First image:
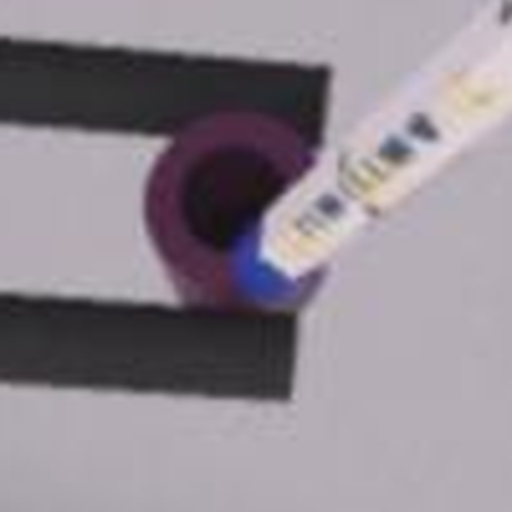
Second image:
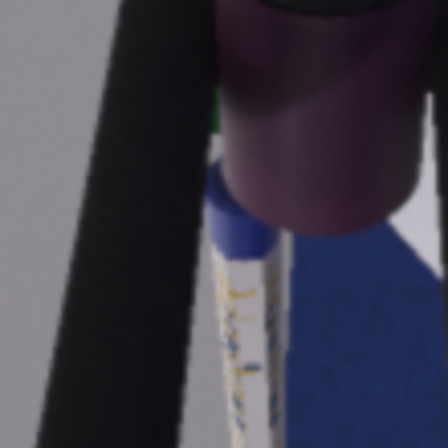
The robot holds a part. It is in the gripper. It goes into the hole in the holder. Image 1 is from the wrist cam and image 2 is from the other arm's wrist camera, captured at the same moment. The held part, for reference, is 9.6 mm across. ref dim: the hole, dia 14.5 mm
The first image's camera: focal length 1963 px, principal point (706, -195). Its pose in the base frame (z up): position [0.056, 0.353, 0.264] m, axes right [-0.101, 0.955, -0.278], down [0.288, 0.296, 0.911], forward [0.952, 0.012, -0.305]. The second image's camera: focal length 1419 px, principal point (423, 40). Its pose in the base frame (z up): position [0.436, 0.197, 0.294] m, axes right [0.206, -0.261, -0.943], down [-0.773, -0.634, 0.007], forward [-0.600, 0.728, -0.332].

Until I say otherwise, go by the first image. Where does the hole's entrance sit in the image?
(234, 197)
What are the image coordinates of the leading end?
(270, 261)
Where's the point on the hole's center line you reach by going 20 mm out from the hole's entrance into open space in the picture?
(225, 158)
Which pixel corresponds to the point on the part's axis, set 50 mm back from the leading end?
(374, 174)
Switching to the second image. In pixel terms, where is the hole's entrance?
(322, 160)
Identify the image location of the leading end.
(242, 178)
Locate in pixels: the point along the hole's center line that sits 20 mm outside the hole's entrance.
(320, 271)
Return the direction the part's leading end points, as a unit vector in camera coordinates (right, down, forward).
[0.08, -0.56, -0.82]
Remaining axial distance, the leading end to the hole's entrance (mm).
10 mm
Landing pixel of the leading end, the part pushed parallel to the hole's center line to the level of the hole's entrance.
(240, 121)
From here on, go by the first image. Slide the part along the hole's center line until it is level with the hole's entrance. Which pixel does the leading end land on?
(274, 277)
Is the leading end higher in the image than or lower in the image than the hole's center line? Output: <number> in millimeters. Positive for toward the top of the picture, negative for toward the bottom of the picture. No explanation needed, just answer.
-10
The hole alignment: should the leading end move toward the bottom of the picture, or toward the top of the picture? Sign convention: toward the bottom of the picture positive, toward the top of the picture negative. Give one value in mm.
-10
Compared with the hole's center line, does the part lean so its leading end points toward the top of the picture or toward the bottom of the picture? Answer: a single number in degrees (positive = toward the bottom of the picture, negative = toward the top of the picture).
-0.9
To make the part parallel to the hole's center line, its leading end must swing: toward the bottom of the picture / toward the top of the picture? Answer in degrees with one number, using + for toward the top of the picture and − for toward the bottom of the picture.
-0.9
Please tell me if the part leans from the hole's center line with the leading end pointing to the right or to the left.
Left
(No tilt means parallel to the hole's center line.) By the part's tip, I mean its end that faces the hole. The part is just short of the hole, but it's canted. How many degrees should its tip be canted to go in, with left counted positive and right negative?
-14.8°
